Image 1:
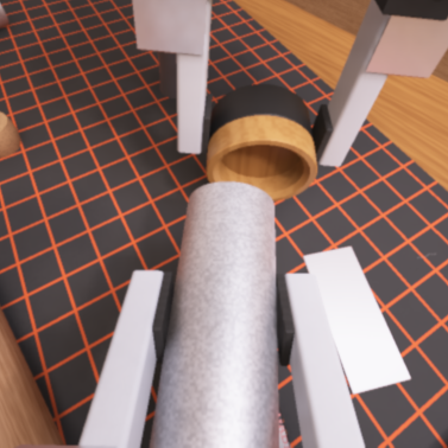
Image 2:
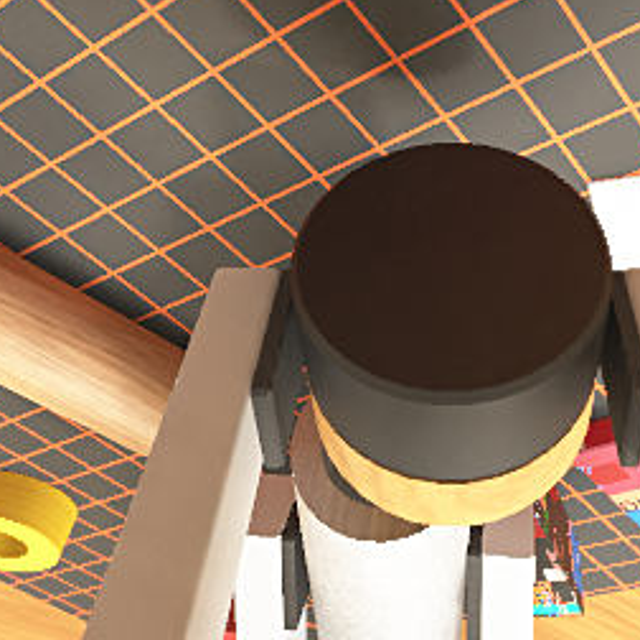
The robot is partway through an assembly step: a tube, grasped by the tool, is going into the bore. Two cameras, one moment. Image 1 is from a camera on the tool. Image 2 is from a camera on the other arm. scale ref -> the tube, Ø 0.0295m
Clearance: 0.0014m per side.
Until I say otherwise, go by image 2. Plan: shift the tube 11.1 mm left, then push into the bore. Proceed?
No. That move goes the wrong way. Tilt the tube's back end 2° right, pivoting on its tip. Move the tube 11.1 mm right. Then push it straight in.
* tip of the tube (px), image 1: [231, 206]
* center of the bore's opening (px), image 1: [260, 175]
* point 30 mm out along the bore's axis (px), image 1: [263, 251]
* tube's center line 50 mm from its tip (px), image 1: [219, 374]
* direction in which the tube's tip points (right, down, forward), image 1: [0.08, -0.78, 0.62]
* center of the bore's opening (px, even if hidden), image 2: [452, 375]
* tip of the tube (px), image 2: [384, 439]
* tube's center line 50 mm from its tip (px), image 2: [389, 584]
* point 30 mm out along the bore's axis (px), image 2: [453, 477]
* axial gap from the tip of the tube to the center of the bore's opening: 15.2 mm
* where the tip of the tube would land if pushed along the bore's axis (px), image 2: [378, 384]
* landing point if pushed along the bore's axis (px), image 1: [232, 170]
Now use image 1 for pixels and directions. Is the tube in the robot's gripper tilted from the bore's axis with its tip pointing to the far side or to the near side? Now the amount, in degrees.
far side, 2°
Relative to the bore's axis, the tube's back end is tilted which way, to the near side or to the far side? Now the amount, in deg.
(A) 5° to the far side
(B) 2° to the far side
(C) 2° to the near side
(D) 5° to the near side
C
